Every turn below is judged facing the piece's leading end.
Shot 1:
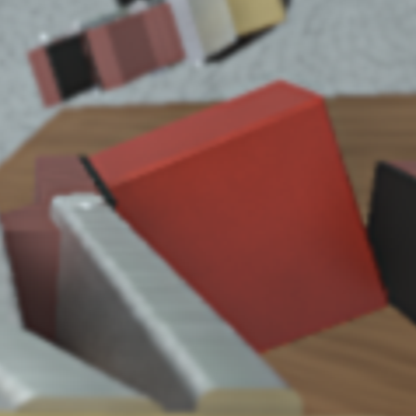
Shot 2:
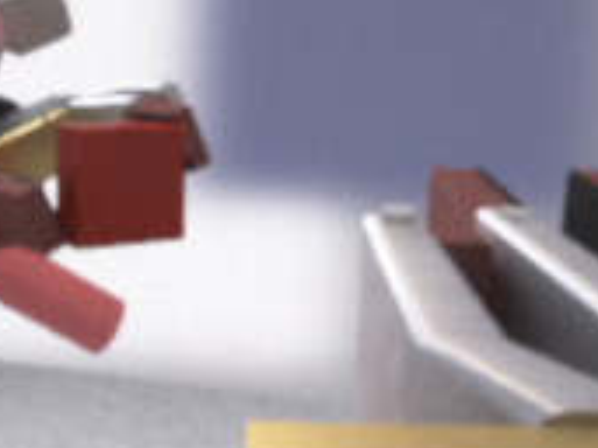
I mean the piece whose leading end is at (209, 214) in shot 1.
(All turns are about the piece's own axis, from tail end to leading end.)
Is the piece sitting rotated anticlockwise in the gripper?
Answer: No
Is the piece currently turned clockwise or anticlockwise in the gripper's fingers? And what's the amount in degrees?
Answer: 24° clockwise
